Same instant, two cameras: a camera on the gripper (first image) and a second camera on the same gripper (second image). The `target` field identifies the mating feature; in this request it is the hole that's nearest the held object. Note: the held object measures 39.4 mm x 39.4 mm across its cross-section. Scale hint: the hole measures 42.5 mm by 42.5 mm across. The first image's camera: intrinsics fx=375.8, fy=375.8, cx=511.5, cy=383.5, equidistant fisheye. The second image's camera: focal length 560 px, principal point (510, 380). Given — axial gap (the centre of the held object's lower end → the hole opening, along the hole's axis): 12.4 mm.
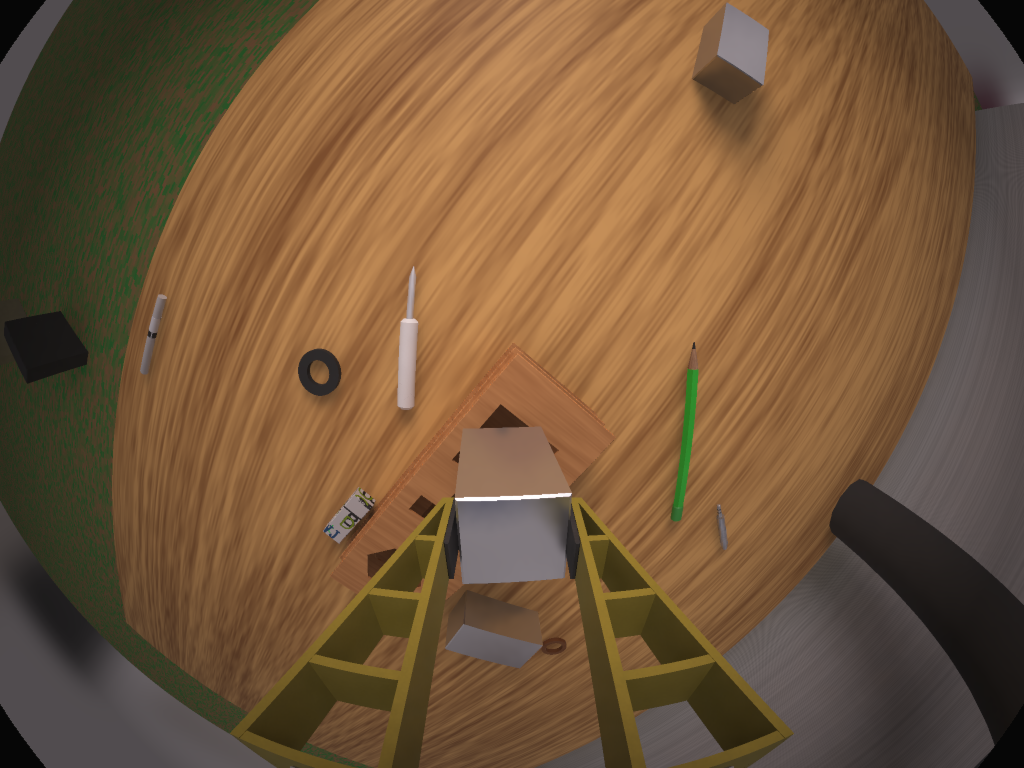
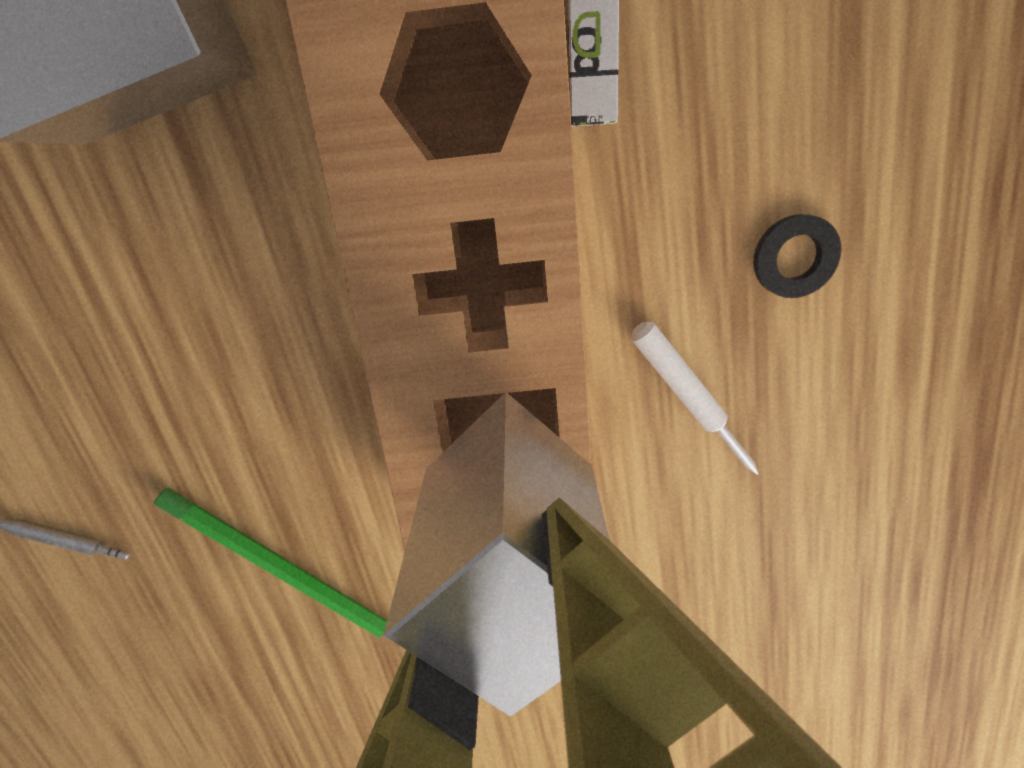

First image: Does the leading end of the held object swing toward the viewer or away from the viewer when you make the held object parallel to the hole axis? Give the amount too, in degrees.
Toward, 0.8°
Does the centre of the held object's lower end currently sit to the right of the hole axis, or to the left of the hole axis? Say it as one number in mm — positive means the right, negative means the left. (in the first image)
-2
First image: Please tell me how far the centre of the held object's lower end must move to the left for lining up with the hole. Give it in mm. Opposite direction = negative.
-2
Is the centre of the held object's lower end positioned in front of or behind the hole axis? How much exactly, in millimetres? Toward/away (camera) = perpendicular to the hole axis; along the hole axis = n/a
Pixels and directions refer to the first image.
In front, 2 mm
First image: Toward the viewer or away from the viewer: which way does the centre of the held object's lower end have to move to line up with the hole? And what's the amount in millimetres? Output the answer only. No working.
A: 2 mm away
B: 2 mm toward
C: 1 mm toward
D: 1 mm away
A
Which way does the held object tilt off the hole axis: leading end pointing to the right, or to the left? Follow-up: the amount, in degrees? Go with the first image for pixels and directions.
Left, 1.9°
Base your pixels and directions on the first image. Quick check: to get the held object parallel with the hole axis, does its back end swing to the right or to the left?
Left
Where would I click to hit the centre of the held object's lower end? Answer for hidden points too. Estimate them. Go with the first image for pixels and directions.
(502, 462)
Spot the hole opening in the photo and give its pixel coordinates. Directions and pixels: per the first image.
(505, 455)
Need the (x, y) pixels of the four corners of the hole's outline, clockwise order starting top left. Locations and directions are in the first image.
(500, 404), (559, 450), (509, 501), (451, 460)
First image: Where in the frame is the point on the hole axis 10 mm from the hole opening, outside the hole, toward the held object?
(506, 463)
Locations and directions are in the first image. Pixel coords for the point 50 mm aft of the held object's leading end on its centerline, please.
(509, 514)
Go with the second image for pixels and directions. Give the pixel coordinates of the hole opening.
(500, 448)
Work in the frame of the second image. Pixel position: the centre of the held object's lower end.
(508, 465)
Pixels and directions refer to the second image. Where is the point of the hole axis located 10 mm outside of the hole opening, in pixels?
(500, 462)
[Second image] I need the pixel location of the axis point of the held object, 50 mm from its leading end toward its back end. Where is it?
(507, 571)
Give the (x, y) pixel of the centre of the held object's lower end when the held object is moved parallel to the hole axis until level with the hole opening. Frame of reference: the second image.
(508, 447)
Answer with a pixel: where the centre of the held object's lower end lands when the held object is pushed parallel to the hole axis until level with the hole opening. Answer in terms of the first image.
(501, 452)
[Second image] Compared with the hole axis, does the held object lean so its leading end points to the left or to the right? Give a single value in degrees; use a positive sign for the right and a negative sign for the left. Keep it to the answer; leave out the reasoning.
0.6
